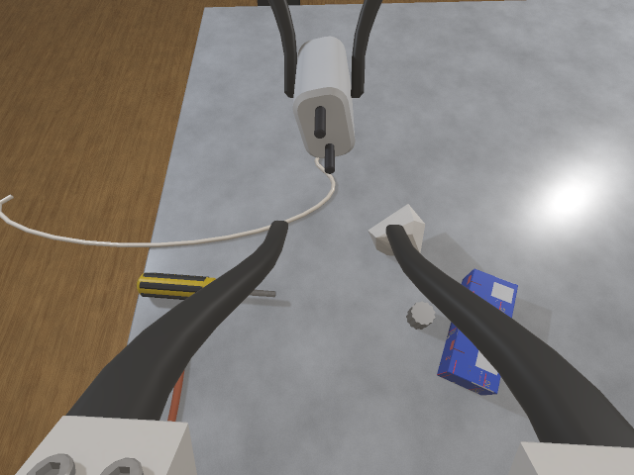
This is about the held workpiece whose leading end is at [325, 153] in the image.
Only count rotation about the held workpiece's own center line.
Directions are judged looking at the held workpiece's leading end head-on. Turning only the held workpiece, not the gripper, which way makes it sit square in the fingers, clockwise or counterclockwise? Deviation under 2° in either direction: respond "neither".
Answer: clockwise
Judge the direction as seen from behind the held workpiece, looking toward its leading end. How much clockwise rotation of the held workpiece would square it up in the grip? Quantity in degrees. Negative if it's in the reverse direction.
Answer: -13
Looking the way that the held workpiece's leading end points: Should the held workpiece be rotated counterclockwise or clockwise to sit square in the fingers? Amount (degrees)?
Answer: 13° counterclockwise
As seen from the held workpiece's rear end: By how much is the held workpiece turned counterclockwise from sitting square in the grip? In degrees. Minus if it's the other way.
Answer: -13
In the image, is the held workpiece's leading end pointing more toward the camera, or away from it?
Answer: toward
